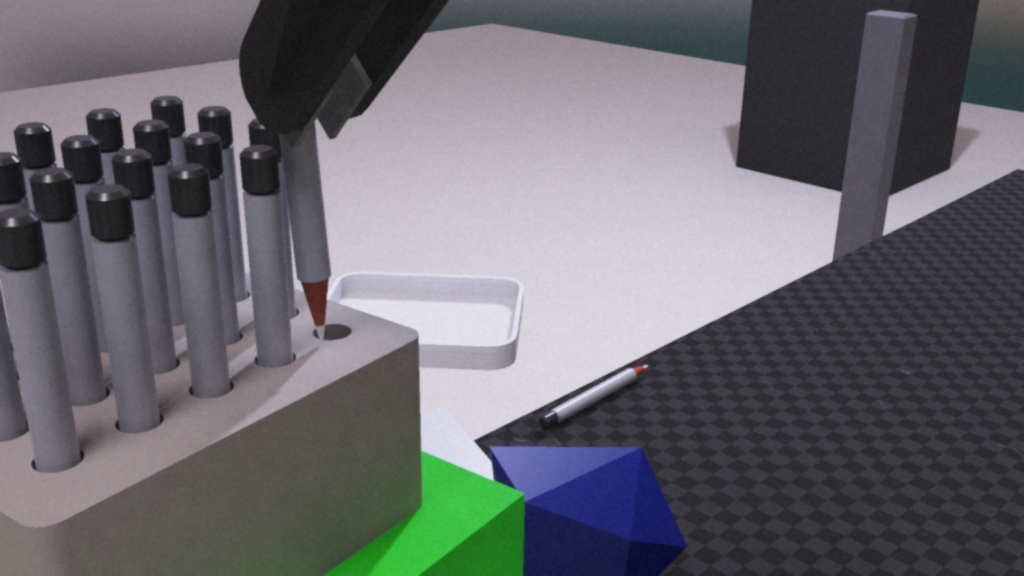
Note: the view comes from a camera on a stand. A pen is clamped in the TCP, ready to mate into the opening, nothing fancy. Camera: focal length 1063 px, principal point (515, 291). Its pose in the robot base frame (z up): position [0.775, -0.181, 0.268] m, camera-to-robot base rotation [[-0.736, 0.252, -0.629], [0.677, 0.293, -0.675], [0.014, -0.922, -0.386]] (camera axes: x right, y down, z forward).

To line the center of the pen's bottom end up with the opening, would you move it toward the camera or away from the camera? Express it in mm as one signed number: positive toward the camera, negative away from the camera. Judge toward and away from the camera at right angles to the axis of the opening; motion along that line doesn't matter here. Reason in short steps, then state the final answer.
Lower end at (321, 339), opening at (332, 332)
Gap along the axis ≈ 1.1 mm
Pushed straight in, it lands at (321, 344)
Its miss has a component of 11.7 px toward the camera
Scale that way ≈ 1.91 px/mm
Offset = 11.7 / 1.91 = 6.1 mm
=> -6.1
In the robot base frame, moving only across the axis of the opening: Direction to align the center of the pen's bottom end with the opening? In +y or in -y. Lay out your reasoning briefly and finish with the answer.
Move right ≈ 2.4 mm, along [-0.85, 0.53, 0.00]
Move away from the camera ≈ 6.2 mm, along [-0.53, -0.85, 0.00]
y: 2.4 × 0.53 + 6.2 × -0.85 = -4.0 mm
=> -y
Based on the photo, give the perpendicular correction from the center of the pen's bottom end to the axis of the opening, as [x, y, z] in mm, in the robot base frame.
[-5.3, -4.0, 0.0]
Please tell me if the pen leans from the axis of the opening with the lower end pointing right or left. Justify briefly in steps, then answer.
Lower end at (321, 339)
30 mm back along its center line: (306, 208)
If it were straight, that would be at (313, 208)
The difference has a component of 7.1 px left
At about 4.91 px/mm, that's 7.1 / 4.91 = 1.4 mm
Its top leans asin(1.4 / 30) = 3° that way, so its lower end points right
=> Right
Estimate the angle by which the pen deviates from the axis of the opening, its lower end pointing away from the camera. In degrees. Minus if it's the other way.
-1
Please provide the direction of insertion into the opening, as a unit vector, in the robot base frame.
[0.00, 0.00, -1.00]
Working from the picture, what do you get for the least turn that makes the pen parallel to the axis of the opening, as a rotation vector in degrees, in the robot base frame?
[-2, -2, 0]
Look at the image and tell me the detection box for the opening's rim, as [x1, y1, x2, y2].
[312, 323, 351, 340]
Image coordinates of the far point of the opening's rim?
(331, 324)
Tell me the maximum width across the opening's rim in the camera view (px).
39
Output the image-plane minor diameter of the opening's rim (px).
16
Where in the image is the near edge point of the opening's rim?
(332, 340)
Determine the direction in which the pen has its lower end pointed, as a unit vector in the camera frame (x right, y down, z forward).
[0.03, 0.92, 0.38]
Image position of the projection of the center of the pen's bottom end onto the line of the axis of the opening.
(331, 327)
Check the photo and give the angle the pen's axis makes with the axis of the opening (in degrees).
3
